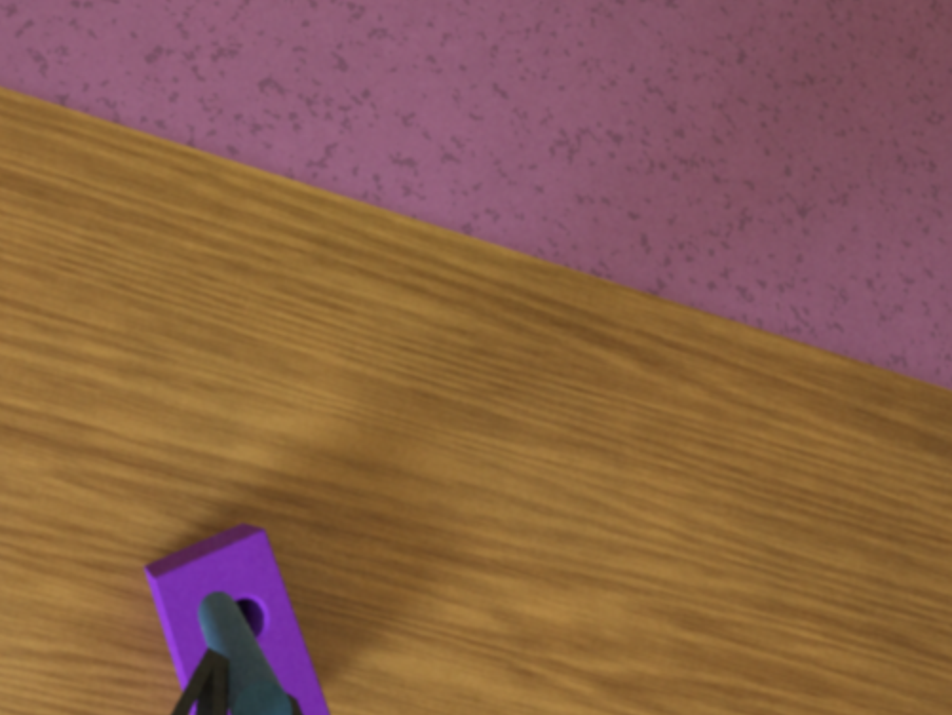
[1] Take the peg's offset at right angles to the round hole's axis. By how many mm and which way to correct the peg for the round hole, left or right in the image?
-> 9.5 mm right
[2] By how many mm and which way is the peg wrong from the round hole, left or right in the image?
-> 9.5 mm left
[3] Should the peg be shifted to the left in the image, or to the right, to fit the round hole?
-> It should be shifted to the right.
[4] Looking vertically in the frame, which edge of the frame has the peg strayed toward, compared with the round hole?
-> The top edge
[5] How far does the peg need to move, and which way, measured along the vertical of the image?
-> 3.9 mm toward the bottom
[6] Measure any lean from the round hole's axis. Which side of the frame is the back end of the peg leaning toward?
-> Left
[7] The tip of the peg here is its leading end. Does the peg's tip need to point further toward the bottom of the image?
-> Yes
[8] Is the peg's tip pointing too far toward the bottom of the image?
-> No
